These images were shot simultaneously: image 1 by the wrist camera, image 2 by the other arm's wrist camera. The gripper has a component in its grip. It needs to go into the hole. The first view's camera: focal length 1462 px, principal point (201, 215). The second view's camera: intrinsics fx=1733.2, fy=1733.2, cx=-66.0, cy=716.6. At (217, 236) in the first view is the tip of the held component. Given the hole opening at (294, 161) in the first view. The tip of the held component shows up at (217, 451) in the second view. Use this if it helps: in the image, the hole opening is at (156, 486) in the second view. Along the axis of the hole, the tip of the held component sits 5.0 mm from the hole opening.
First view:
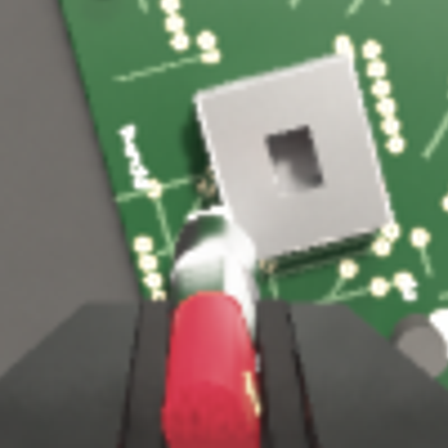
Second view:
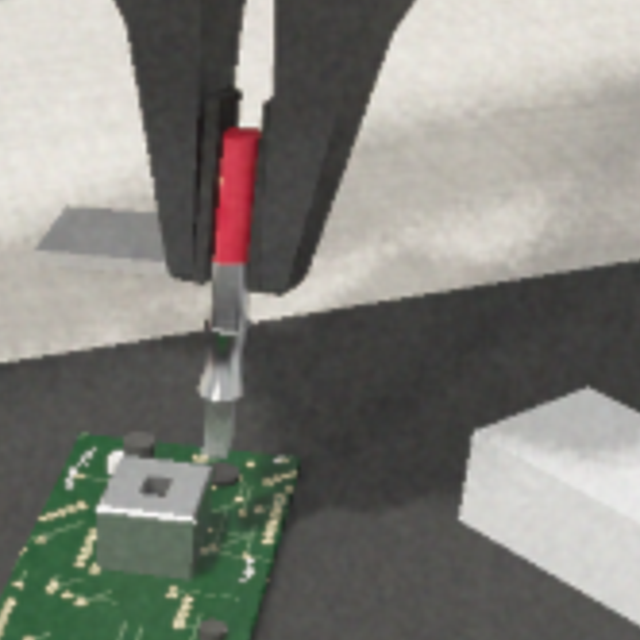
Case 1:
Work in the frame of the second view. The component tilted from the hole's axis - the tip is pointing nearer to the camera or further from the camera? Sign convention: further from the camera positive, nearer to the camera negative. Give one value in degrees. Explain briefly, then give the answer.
If it were straight, the component would be seen about 60° from end-on
It's seen about 67° from end-on
Its tail end leans 67 - 60 = 7° further from the camera, so its tip points nearer to the camera
=> -7
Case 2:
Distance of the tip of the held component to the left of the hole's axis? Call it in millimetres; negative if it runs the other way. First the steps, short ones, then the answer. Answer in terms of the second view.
Tip at (217, 451), hole at (156, 486)
Gap along the axis ≈ 5.0 mm
Pushed straight in, it lands at (215, 478)
Its miss has a component of 58.9 px to the right
Scale that way ≈ 6.23 px/mm
Offset = 58.9 / 6.23 = 9.5 mm
=> -9.5
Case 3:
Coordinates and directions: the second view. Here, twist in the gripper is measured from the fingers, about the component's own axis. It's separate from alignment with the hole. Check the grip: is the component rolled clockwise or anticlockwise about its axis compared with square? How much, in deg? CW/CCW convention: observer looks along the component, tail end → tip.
anticlockwise, 17 degrees
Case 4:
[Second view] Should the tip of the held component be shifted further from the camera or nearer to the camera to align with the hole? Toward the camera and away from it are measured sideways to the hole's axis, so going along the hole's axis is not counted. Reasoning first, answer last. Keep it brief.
Tip at (217, 451), hole at (156, 486)
Gap along the axis ≈ 5.0 mm
Pushed straight in, it lands at (215, 478)
Its miss has a component of 9.4 px further from the camera
Scale that way ≈ 3.17 px/mm
Offset = 9.4 / 3.17 = 3.0 mm
=> nearer
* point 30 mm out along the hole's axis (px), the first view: (301, 198)
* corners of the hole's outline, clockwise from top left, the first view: (264, 136), (309, 124), (324, 185), (280, 197)
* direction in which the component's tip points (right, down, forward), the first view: [0.02, -0.25, 0.97]
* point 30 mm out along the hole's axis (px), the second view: (162, 314)
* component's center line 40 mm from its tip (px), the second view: (238, 200)
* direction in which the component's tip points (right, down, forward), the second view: [0.01, 0.85, 0.53]
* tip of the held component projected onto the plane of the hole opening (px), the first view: (219, 228)
